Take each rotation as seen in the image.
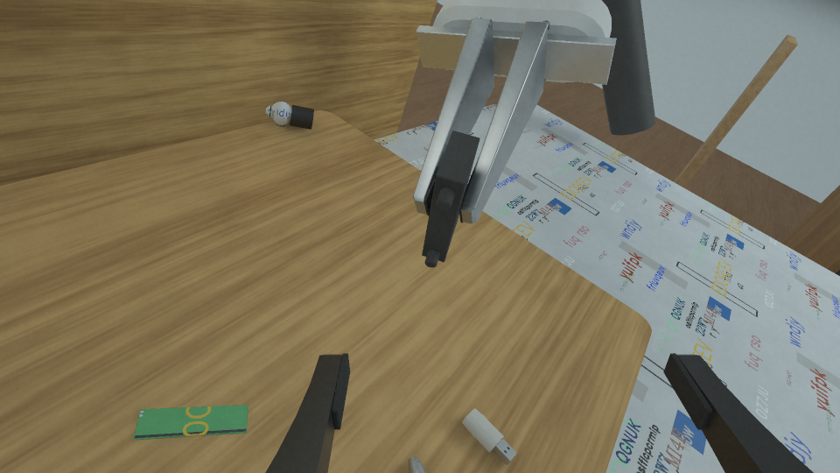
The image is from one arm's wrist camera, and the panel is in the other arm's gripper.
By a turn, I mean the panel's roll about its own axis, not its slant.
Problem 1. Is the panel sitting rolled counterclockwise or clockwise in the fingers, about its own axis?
clockwise
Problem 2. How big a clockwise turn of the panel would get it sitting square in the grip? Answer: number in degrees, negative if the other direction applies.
-14
